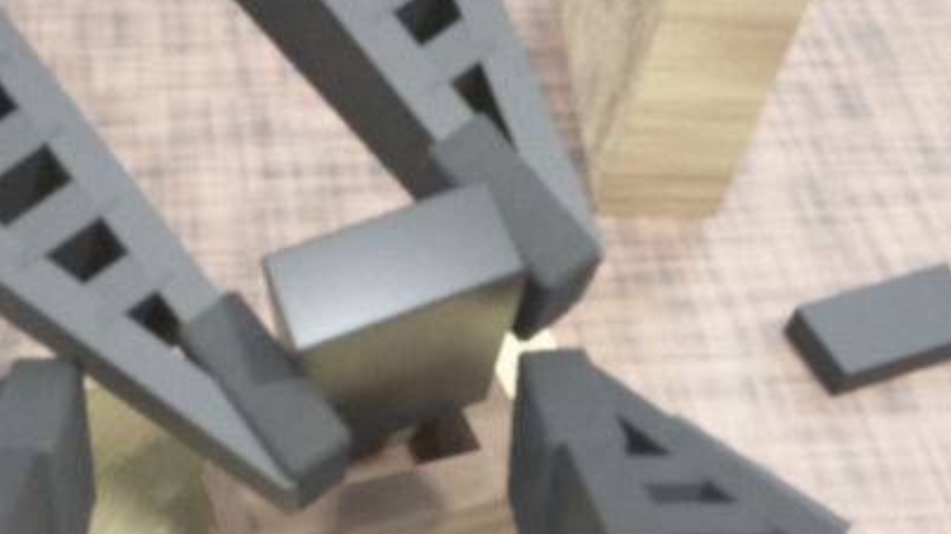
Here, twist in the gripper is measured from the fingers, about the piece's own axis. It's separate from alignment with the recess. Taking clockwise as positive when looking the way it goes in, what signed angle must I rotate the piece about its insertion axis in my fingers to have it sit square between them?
-18°

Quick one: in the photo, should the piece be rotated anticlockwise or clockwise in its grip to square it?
It should be rotated anticlockwise in its grip.

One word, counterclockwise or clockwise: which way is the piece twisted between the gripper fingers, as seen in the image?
clockwise

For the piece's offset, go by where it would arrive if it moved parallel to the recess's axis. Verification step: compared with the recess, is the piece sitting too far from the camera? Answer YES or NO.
YES

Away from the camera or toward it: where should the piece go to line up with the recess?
Toward it

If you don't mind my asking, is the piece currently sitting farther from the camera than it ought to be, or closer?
farther

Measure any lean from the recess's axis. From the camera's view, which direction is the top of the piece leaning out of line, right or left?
Left

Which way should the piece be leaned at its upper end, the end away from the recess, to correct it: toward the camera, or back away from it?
Back away from it

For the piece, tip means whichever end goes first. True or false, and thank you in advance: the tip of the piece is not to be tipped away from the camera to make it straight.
True
